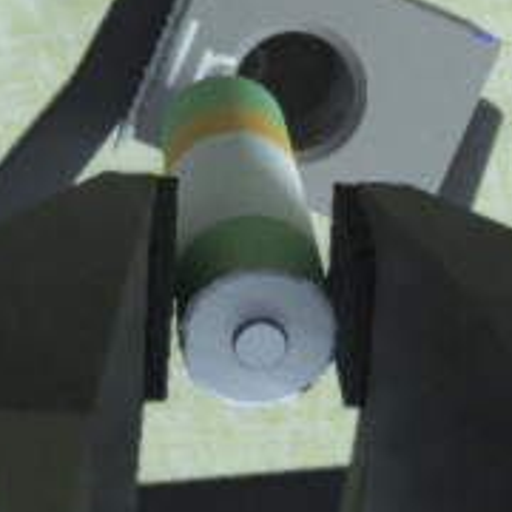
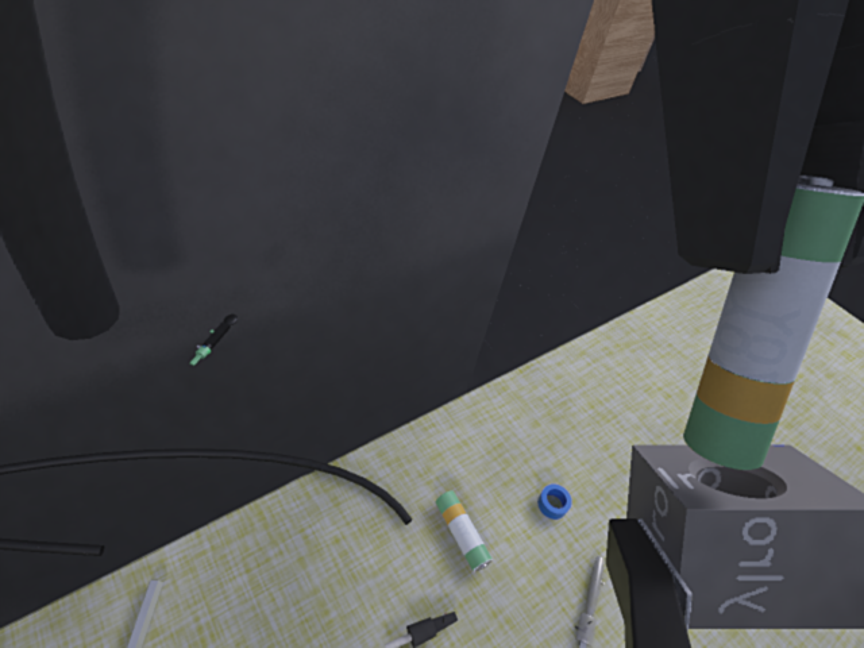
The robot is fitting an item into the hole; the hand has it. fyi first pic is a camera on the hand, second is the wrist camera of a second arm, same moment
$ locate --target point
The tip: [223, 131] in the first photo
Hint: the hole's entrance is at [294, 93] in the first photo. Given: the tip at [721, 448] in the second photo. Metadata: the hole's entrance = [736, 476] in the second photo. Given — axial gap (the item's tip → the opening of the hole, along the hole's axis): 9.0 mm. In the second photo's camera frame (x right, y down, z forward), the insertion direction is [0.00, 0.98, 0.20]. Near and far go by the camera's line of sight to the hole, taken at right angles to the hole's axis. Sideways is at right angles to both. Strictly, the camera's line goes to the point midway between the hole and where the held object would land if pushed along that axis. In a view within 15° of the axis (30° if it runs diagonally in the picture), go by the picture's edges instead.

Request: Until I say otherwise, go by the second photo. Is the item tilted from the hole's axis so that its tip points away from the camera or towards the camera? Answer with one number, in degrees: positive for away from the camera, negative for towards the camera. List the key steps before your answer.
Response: If it were straight, the item would be seen about 68° from end-on
It's seen about 63° from end-on
Its back end leans 68 - 63 = 5° towards the camera, so its tip points away from the camera
Final answer: 5
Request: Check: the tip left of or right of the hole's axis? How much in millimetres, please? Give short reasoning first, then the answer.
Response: Tip at [721, 448], hole at [736, 476]
Gap along the axis ≈ 9.0 mm
Pushed straight in, it lands at [716, 491]
Its miss has a component of 17.4 px left
Scale that way ≈ 5.71 px/mm
Offset = 17.4 / 5.71 = 3.0 mm
Final answer: Left, 3.0 mm
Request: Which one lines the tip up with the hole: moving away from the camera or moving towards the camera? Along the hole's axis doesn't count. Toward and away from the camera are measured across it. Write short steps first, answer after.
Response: Tip at [721, 448], hole at [736, 476]
Gap along the axis ≈ 9.0 mm
Pushed straight in, it lands at [716, 491]
Its miss has a component of 18.8 px towards the camera
Scale that way ≈ 2.1 px/mm
Offset = 18.8 / 2.1 = 9.0 mm
Final answer: Away
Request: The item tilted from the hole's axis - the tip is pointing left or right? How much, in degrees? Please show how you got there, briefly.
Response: Tip at [721, 448]
50 mm back along its center line: [813, 185]
If it were straight, that would be at [752, 182]
The difference has a component of 60.0 px right
At about 7.02 px/mm, that's 60.0 / 7.02 = 8.5 mm
Its back end leans asin(8.5 / 50) = 10° that way, so its tip points left
Final answer: Left, 10°
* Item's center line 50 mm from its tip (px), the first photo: [259, 339]
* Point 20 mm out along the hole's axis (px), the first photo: [308, 122]
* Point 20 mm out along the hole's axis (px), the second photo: [747, 384]
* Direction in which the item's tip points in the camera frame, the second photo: [-0.10, 0.93, 0.36]
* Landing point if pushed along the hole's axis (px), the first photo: [220, 117]
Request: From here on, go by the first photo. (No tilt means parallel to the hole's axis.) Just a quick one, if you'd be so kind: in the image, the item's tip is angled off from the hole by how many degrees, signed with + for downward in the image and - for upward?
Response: -11°
